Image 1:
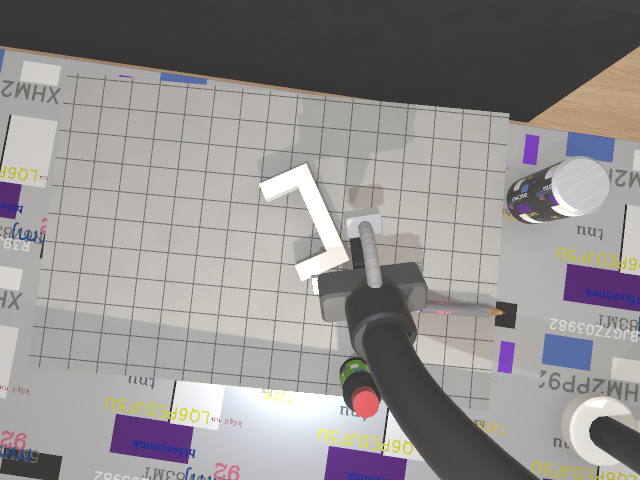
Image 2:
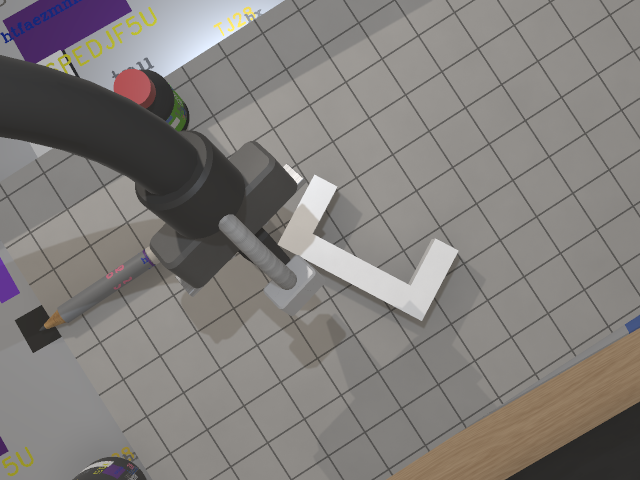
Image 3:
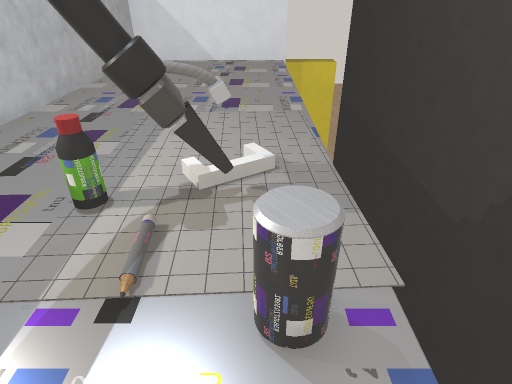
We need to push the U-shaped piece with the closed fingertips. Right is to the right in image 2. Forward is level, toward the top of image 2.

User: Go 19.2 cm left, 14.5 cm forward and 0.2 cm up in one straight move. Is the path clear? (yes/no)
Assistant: no
